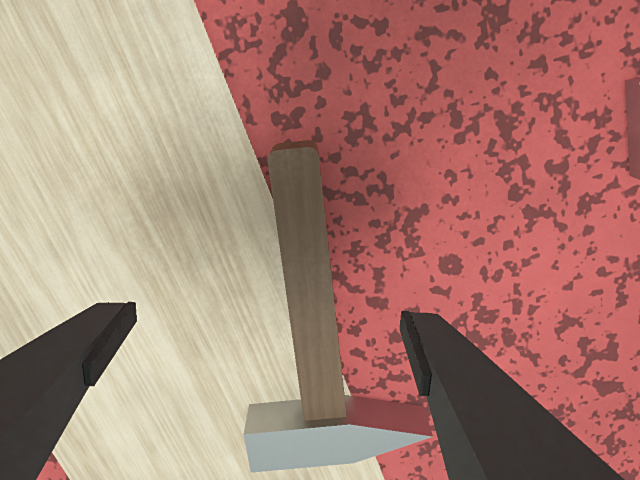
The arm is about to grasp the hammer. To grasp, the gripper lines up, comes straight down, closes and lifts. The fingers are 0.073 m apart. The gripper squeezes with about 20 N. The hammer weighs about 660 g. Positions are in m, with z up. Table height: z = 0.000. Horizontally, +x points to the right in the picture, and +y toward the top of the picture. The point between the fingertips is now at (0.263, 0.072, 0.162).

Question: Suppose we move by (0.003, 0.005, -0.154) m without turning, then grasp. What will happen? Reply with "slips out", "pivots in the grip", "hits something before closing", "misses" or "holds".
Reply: pivots in the grip

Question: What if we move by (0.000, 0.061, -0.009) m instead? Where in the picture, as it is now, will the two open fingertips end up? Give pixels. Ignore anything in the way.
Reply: (120, 77) and (406, 89)

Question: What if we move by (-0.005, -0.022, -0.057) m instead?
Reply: (175, 294) and (361, 301)

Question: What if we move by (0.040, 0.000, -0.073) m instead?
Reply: (292, 227) and (470, 234)

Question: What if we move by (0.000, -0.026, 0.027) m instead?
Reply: (115, 456) and (410, 464)
